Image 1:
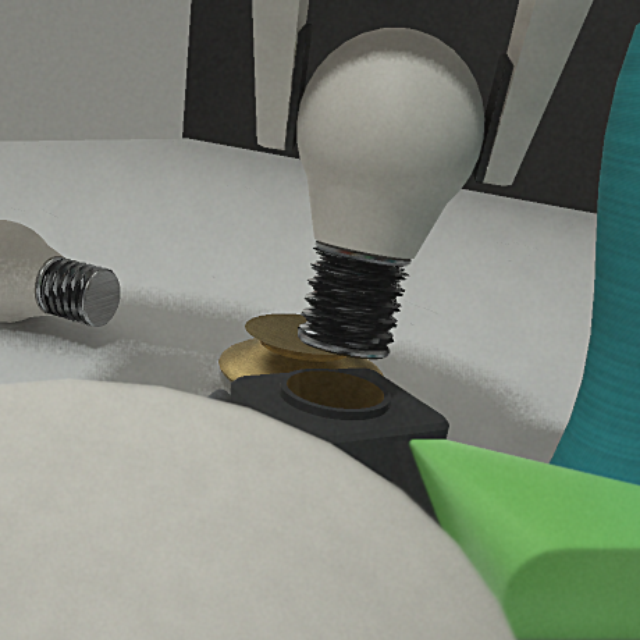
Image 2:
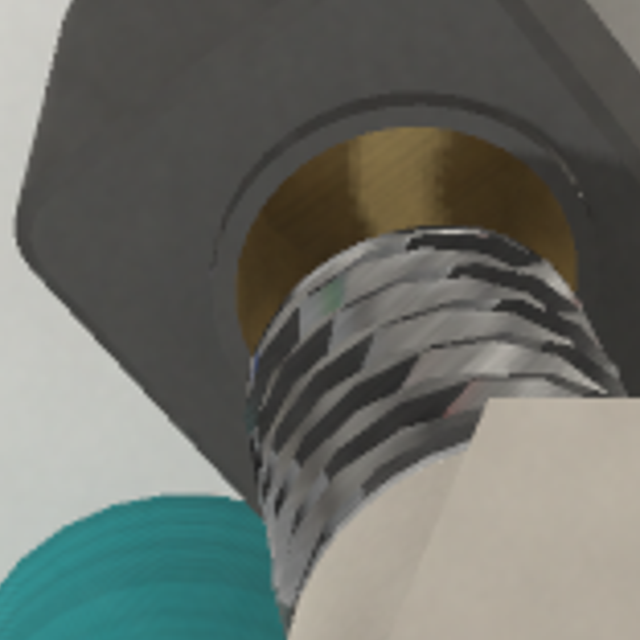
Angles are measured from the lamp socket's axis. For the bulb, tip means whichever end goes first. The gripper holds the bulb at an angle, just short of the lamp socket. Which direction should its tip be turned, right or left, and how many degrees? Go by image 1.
Right, 3 degrees

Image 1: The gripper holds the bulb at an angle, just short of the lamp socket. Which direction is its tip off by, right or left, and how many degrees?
Left, 3 degrees

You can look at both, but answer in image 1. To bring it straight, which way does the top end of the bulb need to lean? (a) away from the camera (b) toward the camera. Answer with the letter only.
b
